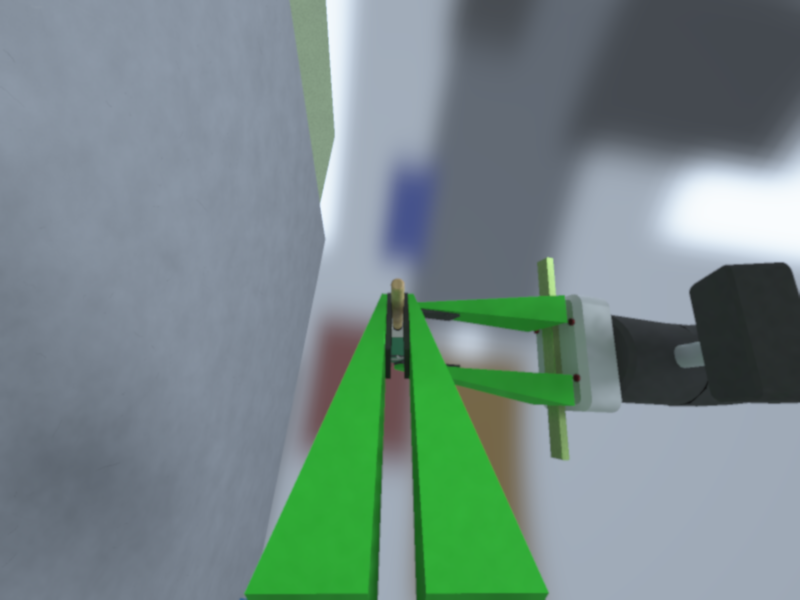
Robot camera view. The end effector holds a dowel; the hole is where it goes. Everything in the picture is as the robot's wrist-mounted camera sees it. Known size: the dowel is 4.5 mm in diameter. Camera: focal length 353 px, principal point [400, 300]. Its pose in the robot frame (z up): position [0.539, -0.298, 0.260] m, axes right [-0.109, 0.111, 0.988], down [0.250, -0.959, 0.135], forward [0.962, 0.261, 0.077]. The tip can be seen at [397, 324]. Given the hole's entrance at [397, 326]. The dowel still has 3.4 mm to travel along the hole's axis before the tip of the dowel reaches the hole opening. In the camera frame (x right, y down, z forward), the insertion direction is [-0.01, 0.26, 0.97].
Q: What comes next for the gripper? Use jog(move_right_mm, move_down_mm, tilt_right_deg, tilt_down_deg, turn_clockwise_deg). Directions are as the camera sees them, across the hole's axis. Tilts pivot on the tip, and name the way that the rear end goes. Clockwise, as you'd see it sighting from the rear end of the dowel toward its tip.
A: jog(0.0, 0.0, 0, 0, 0)

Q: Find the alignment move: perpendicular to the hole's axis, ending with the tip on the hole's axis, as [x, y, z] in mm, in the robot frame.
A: [0.0, 0.0, 0.0]

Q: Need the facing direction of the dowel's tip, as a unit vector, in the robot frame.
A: [0.99, 0.00, 0.10]

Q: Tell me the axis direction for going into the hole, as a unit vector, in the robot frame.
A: [0.99, 0.00, 0.10]
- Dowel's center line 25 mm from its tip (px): [397, 313]
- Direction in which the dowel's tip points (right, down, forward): [-0.01, 0.26, 0.97]
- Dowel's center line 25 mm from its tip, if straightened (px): [397, 313]
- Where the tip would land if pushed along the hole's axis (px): [397, 326]
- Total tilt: 0°
